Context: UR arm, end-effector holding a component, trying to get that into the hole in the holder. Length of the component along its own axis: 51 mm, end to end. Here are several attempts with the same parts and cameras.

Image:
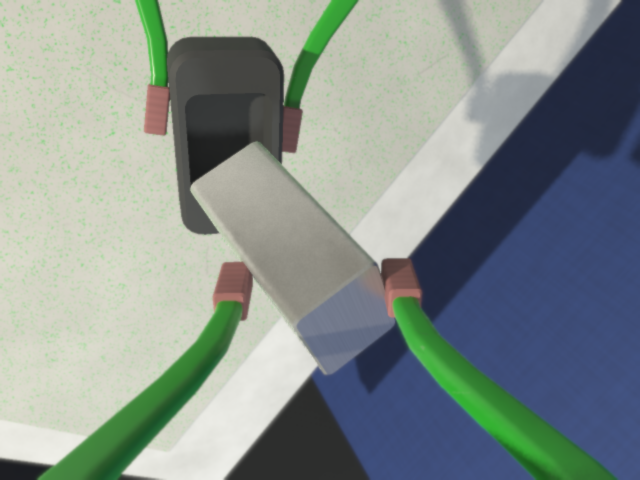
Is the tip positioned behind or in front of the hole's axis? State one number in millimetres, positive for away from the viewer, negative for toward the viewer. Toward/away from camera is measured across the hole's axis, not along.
+2.8

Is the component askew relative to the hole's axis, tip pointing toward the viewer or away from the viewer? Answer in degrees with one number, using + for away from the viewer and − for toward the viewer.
-14

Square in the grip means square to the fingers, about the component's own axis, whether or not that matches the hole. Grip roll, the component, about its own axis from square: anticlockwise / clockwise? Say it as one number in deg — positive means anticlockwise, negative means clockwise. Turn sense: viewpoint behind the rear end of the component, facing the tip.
+16
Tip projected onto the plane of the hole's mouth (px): [230, 156]

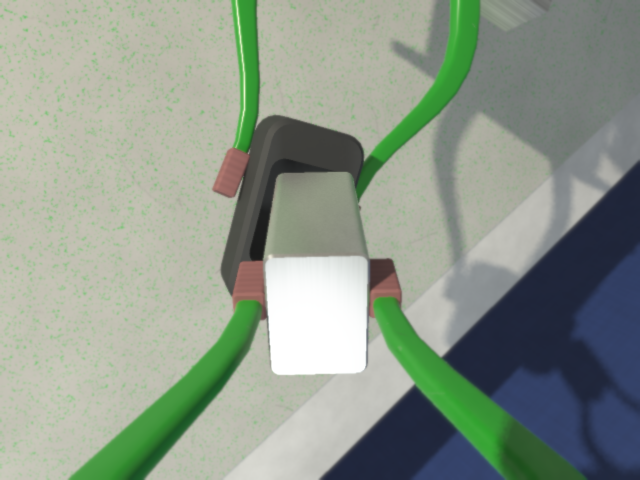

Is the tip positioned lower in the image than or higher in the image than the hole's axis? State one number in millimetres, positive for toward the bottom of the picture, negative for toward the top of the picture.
-2.4

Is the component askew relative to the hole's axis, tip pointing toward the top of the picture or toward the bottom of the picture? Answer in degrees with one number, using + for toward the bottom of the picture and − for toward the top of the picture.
-9

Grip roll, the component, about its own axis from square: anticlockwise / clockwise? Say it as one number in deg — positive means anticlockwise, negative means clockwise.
0
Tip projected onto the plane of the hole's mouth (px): [302, 211]

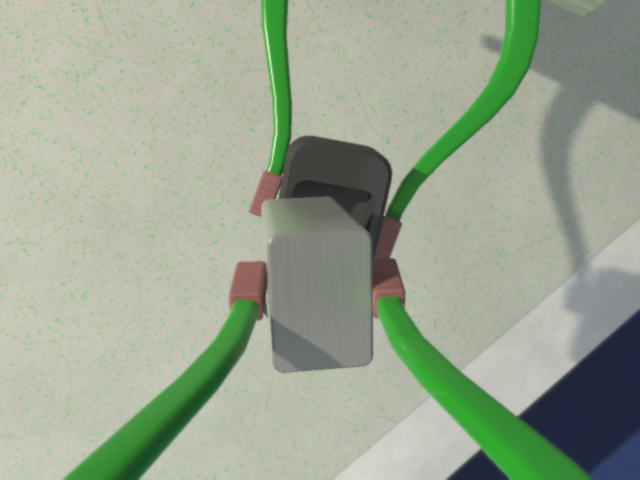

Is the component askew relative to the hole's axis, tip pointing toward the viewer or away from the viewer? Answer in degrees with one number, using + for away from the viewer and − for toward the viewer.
+2

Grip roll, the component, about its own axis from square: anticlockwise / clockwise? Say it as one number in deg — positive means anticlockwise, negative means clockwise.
0
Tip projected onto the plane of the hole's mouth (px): [299, 239]

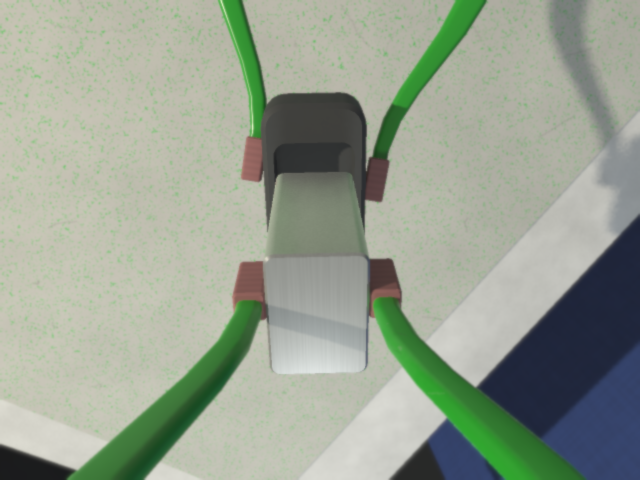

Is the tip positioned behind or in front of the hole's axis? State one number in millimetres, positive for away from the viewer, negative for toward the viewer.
0.0

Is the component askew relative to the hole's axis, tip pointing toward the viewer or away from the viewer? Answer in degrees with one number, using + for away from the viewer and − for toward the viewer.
0

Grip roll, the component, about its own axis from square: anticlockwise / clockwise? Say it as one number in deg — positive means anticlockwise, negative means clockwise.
0
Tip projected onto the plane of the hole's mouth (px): [314, 194]

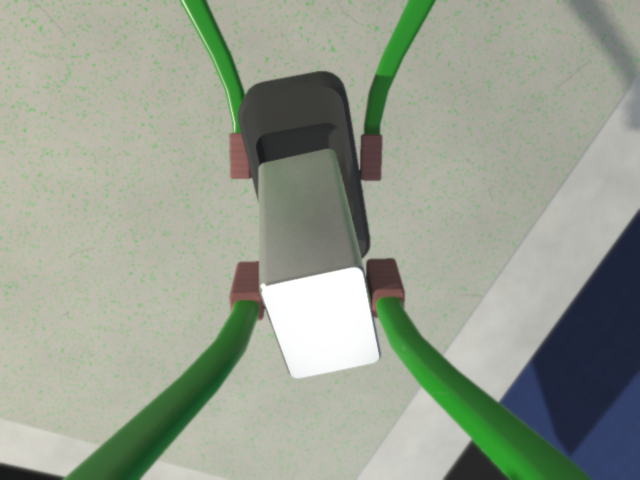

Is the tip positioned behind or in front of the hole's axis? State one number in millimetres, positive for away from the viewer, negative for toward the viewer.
+0.4

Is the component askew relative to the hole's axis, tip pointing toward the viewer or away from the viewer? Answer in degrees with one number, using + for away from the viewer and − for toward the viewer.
-10

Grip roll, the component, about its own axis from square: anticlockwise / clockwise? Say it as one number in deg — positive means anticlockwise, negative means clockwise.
+11
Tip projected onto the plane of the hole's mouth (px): [307, 183]

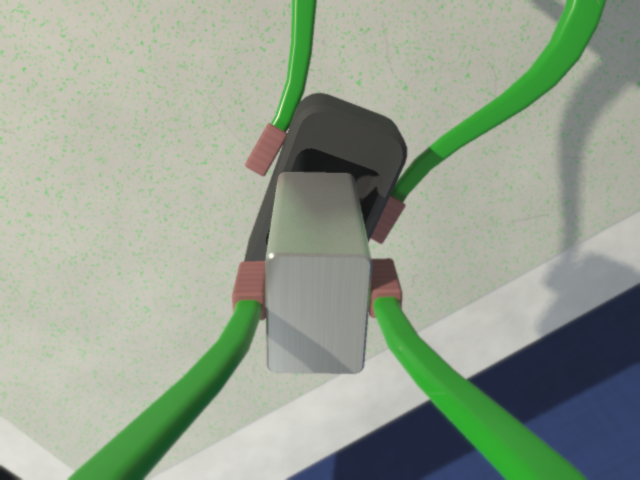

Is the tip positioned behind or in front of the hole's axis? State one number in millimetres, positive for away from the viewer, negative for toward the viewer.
+2.5

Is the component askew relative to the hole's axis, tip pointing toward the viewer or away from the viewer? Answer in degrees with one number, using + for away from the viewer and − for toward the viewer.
0

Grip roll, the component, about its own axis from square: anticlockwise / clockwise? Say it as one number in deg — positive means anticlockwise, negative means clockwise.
-3
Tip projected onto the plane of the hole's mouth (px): [315, 221]

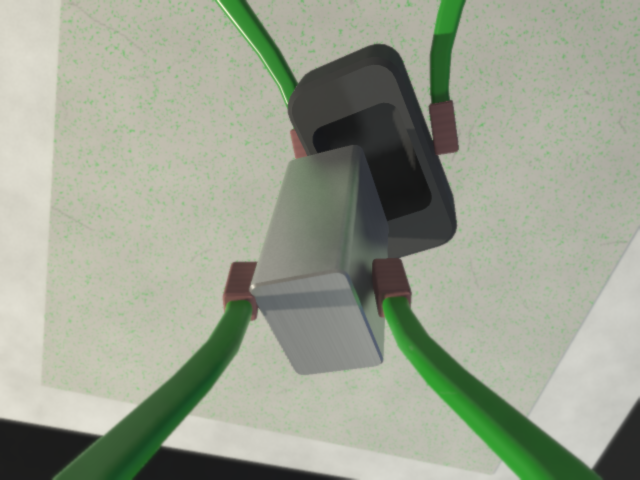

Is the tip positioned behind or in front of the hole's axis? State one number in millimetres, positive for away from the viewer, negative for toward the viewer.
+7.7

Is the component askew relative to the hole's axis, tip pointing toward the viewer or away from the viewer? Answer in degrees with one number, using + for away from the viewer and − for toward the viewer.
-7

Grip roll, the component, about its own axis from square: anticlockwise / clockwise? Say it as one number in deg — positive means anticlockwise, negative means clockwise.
+18
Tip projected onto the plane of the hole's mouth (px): [341, 187]

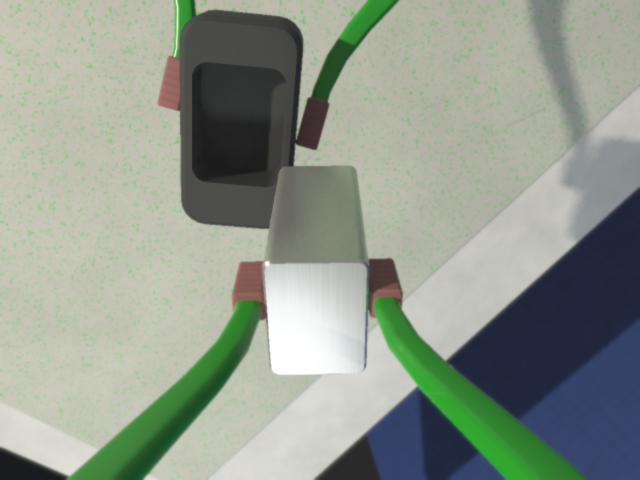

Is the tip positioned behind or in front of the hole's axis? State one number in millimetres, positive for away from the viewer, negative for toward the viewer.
+19.4

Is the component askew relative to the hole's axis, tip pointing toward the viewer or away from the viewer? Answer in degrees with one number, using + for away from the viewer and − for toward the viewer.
-4

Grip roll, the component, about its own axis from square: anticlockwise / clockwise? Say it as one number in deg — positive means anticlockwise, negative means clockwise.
0
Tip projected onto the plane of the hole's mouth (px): [318, 204]
